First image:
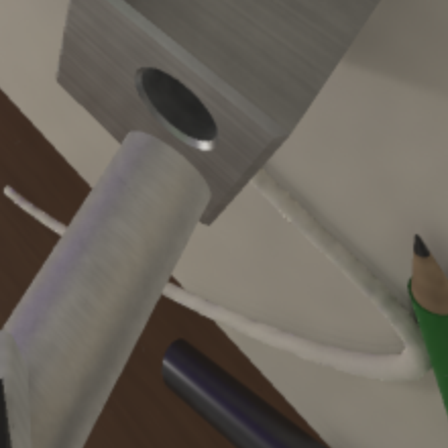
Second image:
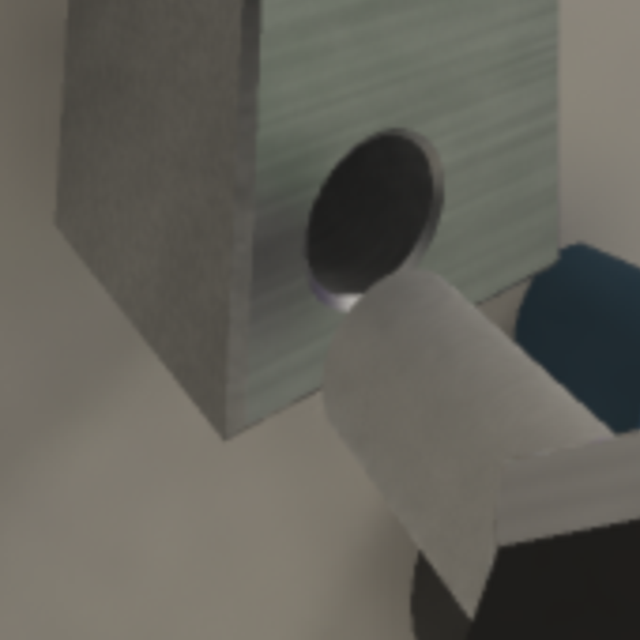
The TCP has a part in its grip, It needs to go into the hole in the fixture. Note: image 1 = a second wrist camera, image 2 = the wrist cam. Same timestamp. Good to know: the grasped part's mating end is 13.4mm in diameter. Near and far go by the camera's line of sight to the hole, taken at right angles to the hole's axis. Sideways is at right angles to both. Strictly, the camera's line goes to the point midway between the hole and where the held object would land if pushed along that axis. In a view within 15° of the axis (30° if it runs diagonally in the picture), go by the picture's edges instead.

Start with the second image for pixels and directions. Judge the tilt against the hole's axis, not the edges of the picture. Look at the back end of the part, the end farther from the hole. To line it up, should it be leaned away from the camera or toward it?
Away

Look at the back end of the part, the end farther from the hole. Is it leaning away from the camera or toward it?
Toward it

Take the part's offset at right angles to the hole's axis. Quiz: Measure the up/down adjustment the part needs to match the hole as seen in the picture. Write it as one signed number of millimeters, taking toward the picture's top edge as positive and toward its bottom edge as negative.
+7.4 mm

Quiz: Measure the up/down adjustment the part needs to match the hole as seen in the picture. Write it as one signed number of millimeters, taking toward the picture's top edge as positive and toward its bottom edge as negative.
+7.4 mm

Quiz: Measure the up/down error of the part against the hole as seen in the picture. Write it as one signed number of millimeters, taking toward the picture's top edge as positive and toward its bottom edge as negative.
-7.4 mm
